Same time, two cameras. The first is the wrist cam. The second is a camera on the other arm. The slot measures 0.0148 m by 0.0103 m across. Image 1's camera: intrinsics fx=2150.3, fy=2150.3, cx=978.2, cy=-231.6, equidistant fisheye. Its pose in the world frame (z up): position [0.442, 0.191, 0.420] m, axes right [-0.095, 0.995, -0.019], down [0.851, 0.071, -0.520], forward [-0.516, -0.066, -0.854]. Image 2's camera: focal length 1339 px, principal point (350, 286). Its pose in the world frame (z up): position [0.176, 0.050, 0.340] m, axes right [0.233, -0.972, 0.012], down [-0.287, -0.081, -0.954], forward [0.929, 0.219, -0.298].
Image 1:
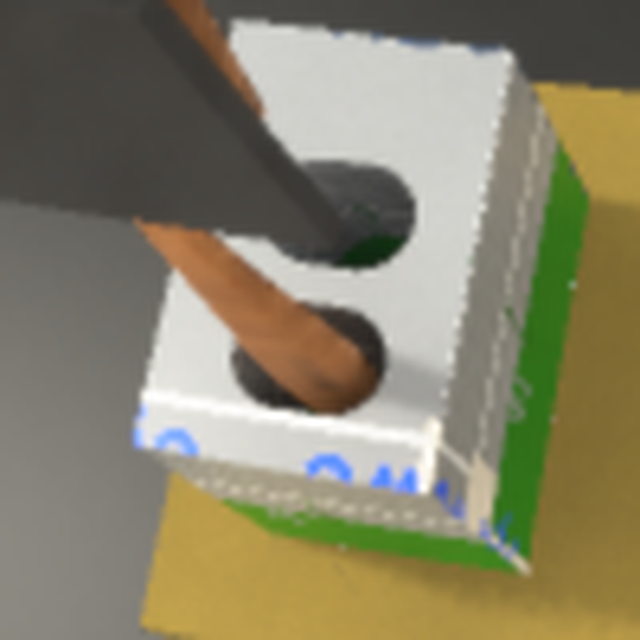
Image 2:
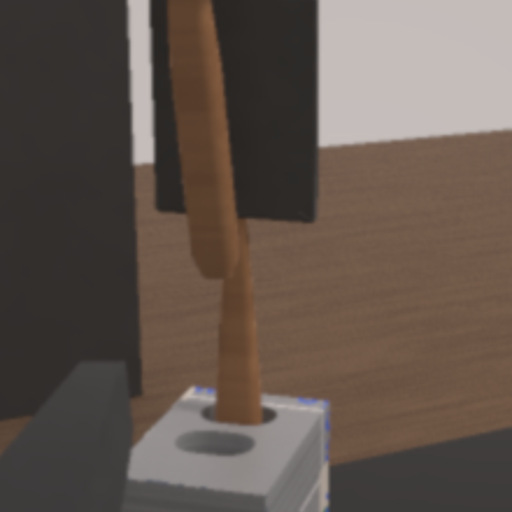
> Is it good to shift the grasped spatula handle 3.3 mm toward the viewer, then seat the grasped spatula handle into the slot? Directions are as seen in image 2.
Not yet. Tilt the grasped spatula handle's rear end 5 degrees to the right, pivoting on its bottom. Turn it 11 degrees anticlockwise, as seen from its rear end. Then make that move, and guide it straight in.
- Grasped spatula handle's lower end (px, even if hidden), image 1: (223, 123)
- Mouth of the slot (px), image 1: (339, 214)
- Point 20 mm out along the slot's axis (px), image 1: (271, 131)
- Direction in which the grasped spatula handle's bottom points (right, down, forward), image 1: [-0.07, 0.51, 0.86]
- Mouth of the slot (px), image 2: (214, 442)
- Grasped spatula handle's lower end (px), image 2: (217, 277)
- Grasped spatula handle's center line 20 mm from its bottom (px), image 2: (205, 164)
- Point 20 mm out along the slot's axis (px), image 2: (212, 337)
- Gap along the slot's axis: 30.1 mm
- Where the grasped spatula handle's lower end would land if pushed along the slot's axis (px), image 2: (220, 435)
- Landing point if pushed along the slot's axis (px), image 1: (332, 249)
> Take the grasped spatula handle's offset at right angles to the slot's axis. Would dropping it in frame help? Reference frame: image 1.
No
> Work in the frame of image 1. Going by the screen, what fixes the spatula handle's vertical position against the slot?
Bring it higher
